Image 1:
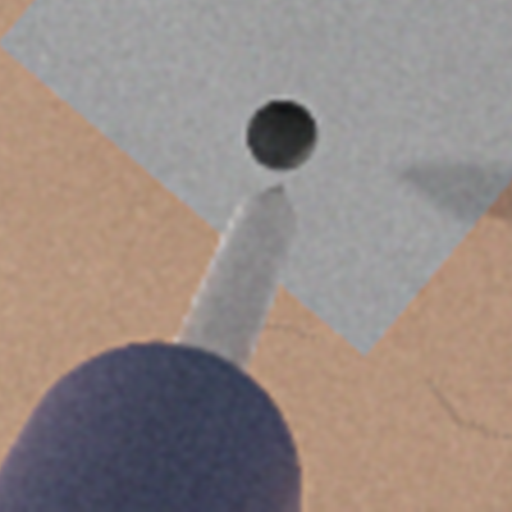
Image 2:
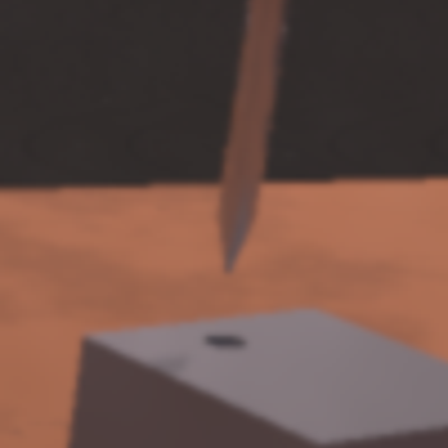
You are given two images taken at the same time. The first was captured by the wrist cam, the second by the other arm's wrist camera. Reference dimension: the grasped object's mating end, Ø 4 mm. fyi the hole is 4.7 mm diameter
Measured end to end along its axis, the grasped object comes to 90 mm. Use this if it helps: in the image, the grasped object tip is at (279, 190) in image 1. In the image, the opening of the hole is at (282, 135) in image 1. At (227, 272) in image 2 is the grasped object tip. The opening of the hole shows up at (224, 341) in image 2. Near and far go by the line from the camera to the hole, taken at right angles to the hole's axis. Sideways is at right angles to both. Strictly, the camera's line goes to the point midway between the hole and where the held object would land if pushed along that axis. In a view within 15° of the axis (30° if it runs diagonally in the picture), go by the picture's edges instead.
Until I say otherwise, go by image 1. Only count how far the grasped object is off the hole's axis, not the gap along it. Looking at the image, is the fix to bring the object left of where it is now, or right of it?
The fix is to bring it left.
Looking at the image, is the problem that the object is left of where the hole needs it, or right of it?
It's right of it.
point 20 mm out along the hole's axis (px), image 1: (226, 261)
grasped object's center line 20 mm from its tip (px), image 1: (219, 336)
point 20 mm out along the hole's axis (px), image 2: (253, 157)
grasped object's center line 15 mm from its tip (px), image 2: (249, 132)
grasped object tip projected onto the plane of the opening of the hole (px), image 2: (216, 343)
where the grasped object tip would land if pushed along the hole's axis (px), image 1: (298, 145)
